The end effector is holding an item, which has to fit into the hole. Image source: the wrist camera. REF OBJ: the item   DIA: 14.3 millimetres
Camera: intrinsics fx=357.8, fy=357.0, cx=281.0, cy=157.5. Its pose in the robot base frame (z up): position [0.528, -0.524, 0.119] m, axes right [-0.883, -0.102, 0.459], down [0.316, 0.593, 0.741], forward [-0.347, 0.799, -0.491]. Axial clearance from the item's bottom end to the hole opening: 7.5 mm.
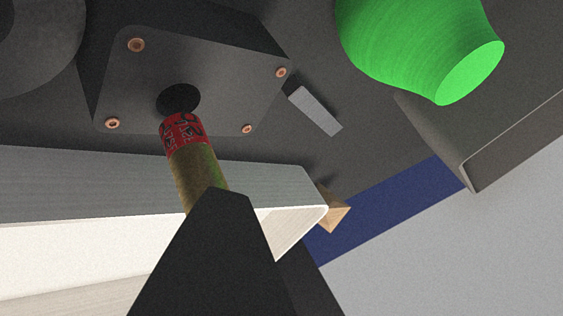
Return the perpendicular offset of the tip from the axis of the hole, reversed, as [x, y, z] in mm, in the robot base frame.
[-2.5, -4.3, 0.0]
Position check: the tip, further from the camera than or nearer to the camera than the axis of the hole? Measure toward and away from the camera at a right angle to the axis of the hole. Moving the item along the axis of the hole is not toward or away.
further
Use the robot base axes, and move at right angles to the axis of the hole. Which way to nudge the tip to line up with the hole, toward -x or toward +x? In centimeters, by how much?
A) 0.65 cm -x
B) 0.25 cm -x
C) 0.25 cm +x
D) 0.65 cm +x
B
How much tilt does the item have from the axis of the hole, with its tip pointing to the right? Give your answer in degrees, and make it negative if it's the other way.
3.0
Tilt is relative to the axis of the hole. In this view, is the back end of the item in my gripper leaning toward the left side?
Yes
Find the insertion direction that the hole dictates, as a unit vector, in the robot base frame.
[0.00, 0.00, -1.00]
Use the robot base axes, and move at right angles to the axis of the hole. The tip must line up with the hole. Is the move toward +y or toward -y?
-y
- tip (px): (180, 127)
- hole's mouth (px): (178, 101)
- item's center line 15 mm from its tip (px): (192, 160)
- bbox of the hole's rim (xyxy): [155, 83, 200, 117]
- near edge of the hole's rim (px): (171, 85)
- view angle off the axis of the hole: 45.3°
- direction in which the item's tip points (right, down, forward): [-0.41, -0.75, 0.52]
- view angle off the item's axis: 47.5°
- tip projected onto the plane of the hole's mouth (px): (173, 112)
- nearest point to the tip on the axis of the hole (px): (186, 116)
